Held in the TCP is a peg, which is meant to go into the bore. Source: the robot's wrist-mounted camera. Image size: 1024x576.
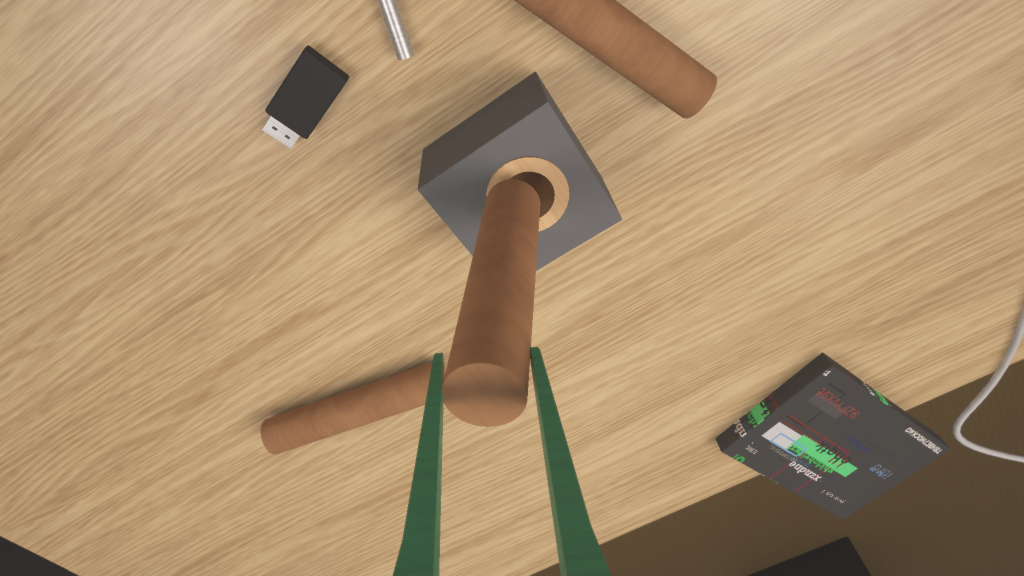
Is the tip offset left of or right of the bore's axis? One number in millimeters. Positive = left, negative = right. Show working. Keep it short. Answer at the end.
Tip at [513, 204], bore at [527, 196]
Gap along the axis ≈ 7.1 mm
Pushed straight in, it lands at [511, 197]
Its miss has a component of 16.0 px left
Scale that way ≈ 2.42 px/mm
Offset = 16.0 / 2.42 = 6.6 mm
Final answer: 6.6
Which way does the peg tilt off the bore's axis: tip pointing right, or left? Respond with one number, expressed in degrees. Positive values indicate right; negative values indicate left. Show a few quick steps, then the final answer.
Tip at [513, 204]
50 mm back along its center line: [503, 270]
If it were straight, that would be at [523, 269]
The difference has a component of 20.4 px left
At about 2.98 px/mm, that's 20.4 / 2.98 = 6.8 mm
Its tail end leans asin(6.8 / 50) = 8° that way, so its tip points right
Final answer: 8
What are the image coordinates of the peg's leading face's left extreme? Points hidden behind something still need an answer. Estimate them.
[486, 208]
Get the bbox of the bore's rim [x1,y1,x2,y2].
[501, 171, 554, 220]
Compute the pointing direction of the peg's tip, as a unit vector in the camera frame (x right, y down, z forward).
[0.07, -0.55, 0.83]
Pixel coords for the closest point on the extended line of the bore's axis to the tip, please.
[529, 204]
